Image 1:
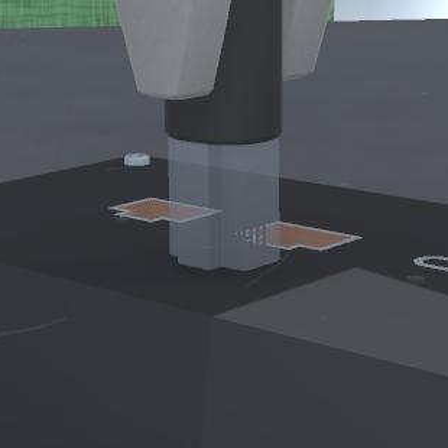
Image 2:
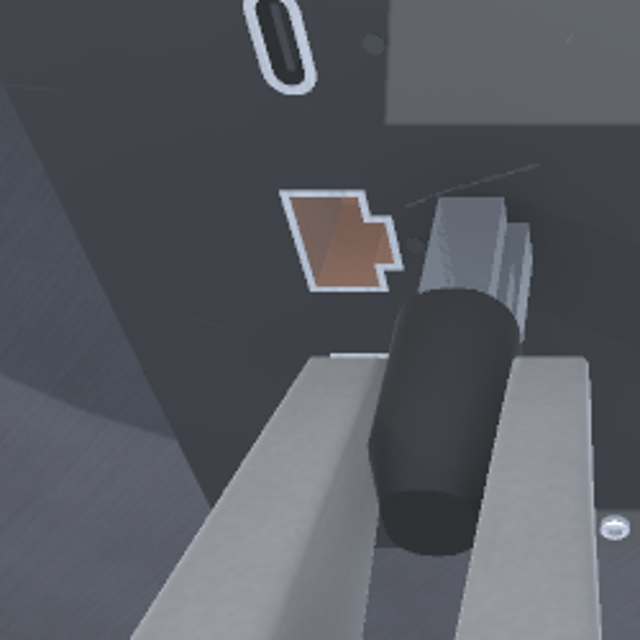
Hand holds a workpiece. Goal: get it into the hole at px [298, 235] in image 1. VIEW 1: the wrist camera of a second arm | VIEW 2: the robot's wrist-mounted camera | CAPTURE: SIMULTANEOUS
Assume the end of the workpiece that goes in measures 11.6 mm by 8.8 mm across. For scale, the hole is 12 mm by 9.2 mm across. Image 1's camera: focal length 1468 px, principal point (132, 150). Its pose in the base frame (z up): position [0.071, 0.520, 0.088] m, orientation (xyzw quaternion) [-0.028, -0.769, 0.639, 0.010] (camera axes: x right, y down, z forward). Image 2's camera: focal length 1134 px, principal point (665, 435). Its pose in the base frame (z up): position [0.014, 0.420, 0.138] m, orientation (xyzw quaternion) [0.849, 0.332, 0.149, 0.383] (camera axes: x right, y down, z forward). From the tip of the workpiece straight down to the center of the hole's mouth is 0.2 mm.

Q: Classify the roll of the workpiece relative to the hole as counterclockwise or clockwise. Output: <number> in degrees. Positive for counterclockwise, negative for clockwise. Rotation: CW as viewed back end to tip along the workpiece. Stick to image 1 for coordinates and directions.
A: 0.0

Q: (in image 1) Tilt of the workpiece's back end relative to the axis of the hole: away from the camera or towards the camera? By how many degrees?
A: Towards, 0.1°

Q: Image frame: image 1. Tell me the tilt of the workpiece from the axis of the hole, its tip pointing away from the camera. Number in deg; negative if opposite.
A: 0.1

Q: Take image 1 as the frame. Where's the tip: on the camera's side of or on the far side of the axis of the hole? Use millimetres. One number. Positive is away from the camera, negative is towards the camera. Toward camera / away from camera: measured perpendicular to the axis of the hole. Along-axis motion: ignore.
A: -12.2

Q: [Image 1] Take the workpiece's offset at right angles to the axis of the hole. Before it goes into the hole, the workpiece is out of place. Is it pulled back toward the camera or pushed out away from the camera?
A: Pulled back
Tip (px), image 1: (224, 258)
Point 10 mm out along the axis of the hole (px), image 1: (298, 158)
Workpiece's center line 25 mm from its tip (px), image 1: (222, 51)
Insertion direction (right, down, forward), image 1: [0.02, 0.98, 0.18]
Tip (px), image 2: (478, 240)
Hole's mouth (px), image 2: (336, 243)
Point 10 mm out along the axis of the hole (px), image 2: (317, 306)
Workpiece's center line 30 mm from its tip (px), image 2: (441, 455)
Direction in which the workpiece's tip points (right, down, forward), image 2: [0.00, -0.75, 0.66]
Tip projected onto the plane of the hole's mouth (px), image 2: (478, 239)
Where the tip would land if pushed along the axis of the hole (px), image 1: (224, 259)
